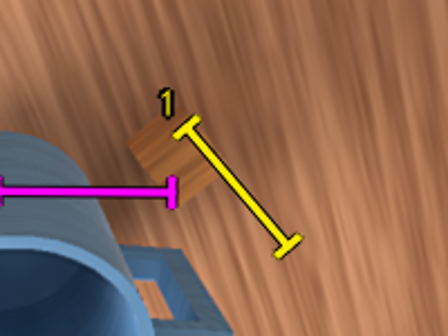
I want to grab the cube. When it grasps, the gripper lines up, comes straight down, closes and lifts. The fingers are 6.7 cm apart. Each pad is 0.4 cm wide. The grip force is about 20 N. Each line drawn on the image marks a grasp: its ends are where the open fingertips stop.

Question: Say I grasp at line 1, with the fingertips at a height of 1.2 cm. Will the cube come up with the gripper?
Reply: No.
